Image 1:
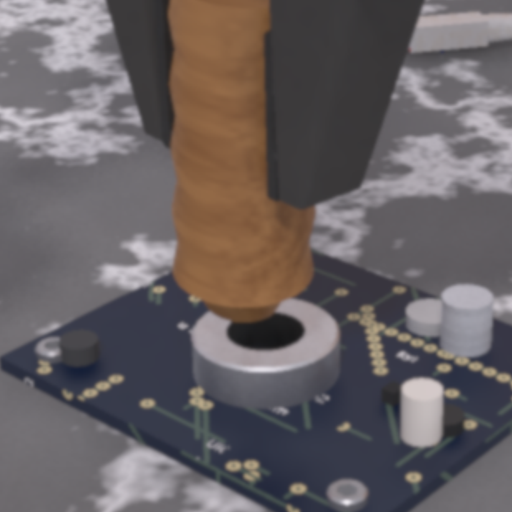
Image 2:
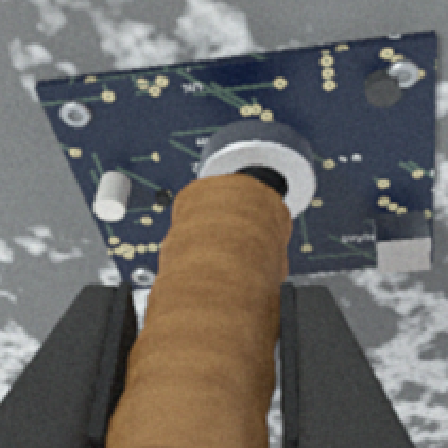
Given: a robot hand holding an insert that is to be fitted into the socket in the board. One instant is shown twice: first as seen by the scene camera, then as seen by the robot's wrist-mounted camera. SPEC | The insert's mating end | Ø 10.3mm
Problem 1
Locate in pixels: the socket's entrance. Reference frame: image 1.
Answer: (265, 330)

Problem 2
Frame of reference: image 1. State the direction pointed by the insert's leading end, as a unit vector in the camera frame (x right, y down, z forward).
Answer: [-0.04, 0.83, 0.55]

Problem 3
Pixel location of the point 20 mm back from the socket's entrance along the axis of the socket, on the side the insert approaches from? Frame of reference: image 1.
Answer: (262, 199)

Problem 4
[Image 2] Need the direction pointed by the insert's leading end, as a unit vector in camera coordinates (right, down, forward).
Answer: [0.10, -0.63, 0.77]

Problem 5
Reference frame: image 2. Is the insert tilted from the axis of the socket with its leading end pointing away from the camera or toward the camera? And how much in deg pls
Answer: 1.3° away

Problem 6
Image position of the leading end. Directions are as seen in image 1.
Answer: (242, 301)

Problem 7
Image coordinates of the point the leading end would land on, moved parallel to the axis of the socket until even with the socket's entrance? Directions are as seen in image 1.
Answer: (244, 354)

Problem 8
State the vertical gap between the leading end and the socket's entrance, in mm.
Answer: 8.2

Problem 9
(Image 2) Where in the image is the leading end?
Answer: (236, 196)

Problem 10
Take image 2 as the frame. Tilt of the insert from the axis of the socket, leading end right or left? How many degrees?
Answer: 5.8° right

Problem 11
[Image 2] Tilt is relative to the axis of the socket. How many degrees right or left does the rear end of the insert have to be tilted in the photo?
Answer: 5.8° right.

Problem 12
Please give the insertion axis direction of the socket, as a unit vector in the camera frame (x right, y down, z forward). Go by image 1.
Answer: [0.00, 0.88, 0.47]

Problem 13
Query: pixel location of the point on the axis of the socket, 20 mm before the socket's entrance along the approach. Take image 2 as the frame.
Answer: (255, 280)

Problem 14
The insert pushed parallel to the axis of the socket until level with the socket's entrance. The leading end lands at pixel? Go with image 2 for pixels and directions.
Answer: (238, 161)

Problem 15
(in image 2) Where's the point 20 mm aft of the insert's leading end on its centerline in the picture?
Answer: (217, 297)

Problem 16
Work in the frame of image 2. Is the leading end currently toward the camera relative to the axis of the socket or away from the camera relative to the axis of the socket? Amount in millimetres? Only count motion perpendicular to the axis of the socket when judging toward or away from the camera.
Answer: 6.1 mm toward

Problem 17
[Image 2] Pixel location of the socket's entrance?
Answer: (256, 188)
